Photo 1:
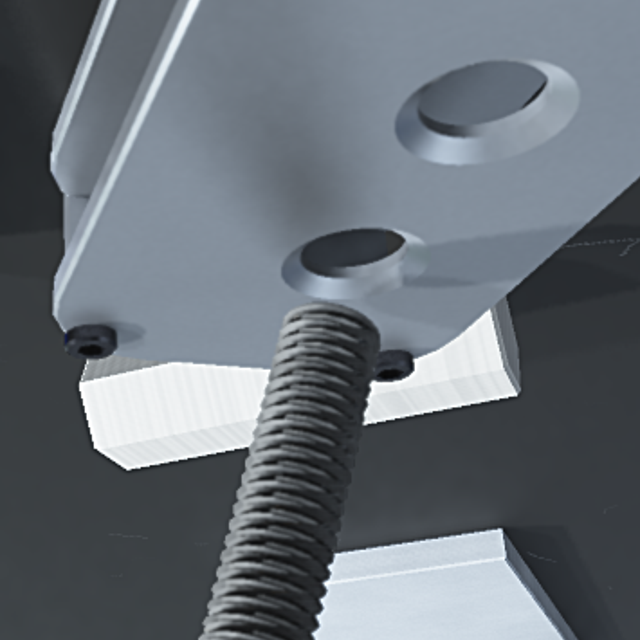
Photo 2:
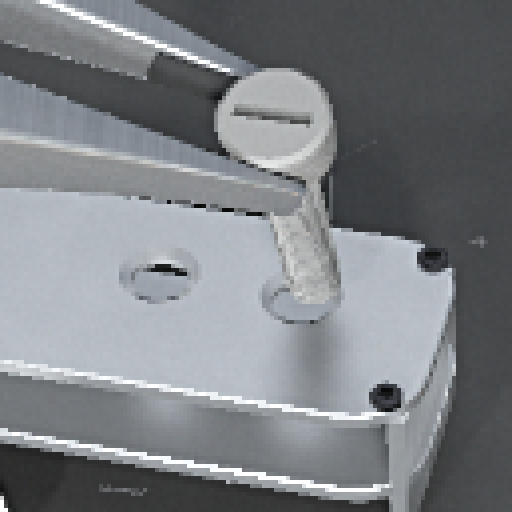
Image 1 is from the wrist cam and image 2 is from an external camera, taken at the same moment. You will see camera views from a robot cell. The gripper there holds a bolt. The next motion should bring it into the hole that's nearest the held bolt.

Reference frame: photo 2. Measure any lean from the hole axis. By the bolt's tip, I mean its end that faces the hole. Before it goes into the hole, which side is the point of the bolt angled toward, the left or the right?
It's angled toward the right.
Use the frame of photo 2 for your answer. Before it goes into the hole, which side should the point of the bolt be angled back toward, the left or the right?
It should be angled back toward the left.
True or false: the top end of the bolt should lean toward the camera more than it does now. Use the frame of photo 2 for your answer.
False
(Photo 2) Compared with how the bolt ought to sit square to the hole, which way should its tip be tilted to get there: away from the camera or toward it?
Toward it
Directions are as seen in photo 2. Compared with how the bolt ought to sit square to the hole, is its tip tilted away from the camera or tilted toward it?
Away from the camera
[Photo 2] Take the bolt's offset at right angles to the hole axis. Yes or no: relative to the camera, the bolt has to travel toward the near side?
No
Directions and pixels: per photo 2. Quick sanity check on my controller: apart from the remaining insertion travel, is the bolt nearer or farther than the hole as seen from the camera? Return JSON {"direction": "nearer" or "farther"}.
{"direction": "nearer"}
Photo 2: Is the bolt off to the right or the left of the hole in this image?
The right
